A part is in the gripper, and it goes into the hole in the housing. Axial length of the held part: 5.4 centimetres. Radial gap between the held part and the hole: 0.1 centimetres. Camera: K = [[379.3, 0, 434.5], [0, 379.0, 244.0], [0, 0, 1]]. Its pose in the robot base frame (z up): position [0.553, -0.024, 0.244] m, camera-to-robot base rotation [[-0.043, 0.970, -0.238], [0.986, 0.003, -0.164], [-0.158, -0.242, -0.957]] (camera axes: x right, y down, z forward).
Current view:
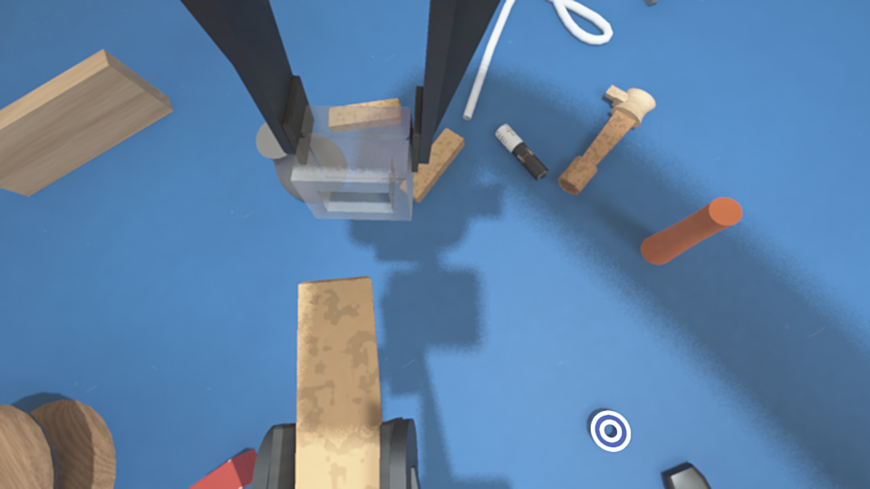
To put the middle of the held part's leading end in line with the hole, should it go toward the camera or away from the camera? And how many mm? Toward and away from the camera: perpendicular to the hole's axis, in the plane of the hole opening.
away, 0.6 mm

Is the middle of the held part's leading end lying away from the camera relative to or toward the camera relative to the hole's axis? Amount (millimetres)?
toward, 0.6 mm

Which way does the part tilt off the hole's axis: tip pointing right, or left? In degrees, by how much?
left, 9°

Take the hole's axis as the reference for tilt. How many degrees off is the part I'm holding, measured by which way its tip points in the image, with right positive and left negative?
-9°

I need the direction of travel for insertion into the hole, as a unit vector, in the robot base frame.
[-0.99, -0.04, -0.15]

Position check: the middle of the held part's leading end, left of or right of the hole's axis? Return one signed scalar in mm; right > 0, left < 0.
-2.0

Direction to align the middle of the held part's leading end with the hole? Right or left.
right

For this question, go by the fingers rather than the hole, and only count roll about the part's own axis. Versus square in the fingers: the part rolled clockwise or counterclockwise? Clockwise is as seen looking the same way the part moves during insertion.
clockwise

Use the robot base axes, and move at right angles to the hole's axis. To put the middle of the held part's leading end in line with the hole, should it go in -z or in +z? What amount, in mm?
-z, 1.3 mm

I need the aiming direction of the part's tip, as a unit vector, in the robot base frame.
[-0.96, -0.22, -0.18]

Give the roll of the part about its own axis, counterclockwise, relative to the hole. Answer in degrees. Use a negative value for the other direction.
-7

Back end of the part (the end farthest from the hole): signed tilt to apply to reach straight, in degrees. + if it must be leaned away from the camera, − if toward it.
6°

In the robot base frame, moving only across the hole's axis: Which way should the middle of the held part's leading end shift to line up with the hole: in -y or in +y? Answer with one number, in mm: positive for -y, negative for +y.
-1.6

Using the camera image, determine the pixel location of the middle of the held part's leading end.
(337, 284)

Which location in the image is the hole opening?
(356, 202)

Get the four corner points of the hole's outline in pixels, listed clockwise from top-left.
(316, 191), (388, 192), (393, 212), (327, 211)

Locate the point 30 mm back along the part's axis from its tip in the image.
(342, 425)

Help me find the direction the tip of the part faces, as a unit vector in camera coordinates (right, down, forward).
[-0.14, -0.89, 0.44]

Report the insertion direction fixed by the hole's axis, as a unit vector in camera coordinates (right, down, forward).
[0.03, -0.92, 0.38]

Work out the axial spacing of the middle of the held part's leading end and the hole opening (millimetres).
22.1 mm

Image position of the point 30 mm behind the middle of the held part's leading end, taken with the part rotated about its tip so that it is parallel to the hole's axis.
(318, 427)

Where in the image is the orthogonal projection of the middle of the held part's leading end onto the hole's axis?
(346, 285)
